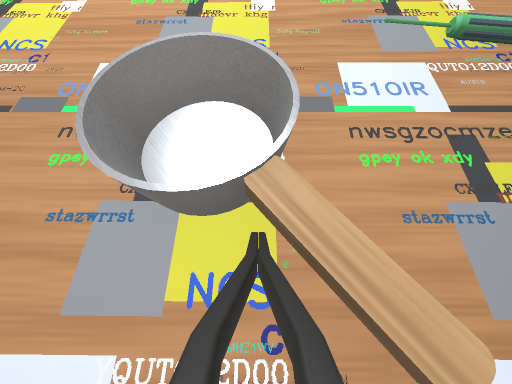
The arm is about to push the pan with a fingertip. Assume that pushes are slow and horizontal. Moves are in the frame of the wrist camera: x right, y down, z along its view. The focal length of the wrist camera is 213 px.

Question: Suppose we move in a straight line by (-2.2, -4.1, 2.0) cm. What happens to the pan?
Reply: It slides along with almost no turn.

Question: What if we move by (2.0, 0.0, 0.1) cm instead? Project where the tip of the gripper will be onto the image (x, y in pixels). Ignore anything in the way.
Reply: (292, 241)

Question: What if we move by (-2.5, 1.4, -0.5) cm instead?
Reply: (212, 269)

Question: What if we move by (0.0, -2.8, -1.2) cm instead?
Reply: (258, 194)

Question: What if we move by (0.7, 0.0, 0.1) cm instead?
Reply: (270, 241)
